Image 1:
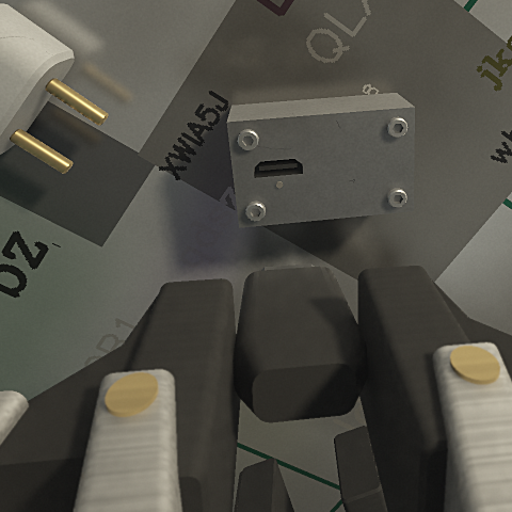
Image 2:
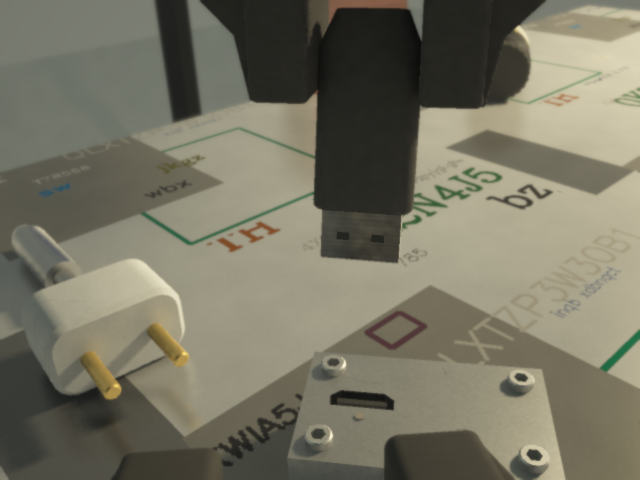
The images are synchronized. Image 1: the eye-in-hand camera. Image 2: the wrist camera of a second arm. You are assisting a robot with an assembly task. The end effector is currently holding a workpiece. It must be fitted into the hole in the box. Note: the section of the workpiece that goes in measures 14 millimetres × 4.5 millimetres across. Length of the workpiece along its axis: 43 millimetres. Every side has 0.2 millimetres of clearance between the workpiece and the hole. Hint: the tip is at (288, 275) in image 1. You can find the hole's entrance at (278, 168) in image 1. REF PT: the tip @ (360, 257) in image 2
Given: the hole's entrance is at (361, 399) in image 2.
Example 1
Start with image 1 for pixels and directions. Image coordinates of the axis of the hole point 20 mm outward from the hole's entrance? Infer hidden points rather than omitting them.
(280, 197)

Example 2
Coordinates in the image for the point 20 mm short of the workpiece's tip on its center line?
(293, 314)

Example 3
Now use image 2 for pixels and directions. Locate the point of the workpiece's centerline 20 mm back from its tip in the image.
(366, 146)

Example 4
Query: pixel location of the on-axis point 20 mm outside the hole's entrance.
(362, 328)

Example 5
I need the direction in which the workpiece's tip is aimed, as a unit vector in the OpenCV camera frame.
[-0.04, 0.97, 0.22]

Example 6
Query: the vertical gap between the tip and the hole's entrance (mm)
42

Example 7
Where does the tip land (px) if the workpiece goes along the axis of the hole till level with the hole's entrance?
(360, 425)

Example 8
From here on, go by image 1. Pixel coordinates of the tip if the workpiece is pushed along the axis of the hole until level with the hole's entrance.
(281, 191)

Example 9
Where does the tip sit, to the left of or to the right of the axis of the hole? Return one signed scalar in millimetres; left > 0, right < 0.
0

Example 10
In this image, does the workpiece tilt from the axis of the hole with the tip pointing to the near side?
no

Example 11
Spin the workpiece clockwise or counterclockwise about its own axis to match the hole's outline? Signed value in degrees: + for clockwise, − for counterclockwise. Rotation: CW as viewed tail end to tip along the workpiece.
-2.3

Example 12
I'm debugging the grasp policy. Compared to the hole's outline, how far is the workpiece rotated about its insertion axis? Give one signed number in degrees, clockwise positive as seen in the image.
2.3°

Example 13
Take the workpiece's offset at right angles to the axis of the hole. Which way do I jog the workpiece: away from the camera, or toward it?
toward

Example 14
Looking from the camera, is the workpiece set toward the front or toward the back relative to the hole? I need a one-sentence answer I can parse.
It is set toward the back.

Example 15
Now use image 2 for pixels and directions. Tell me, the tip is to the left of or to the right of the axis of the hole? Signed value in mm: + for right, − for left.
0
